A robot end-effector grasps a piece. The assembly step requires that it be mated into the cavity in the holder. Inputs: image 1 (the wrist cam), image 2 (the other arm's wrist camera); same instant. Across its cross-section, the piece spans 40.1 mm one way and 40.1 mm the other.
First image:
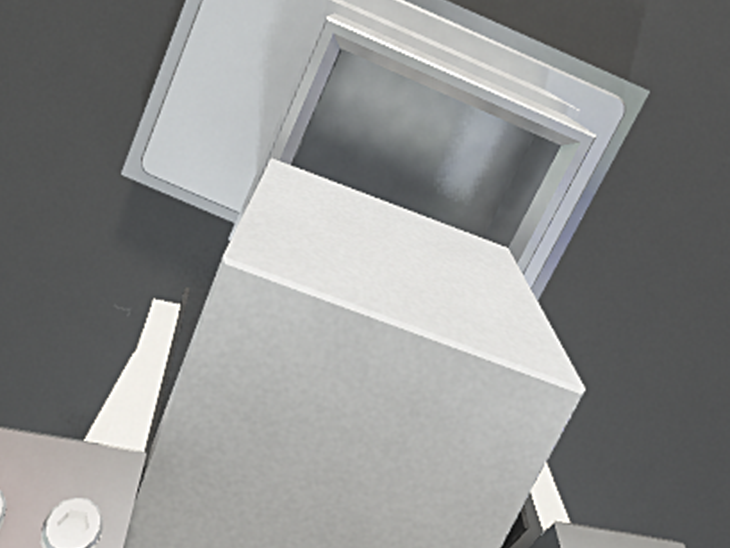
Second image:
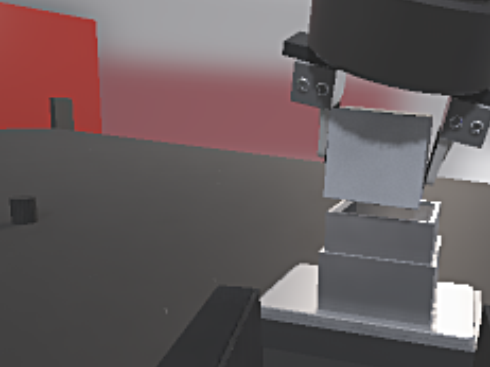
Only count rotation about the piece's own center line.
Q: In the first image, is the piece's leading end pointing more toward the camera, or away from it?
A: away
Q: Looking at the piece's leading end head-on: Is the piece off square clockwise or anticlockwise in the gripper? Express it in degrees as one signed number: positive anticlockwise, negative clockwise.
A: 4
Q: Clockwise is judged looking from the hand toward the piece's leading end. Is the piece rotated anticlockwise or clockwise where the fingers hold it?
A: clockwise
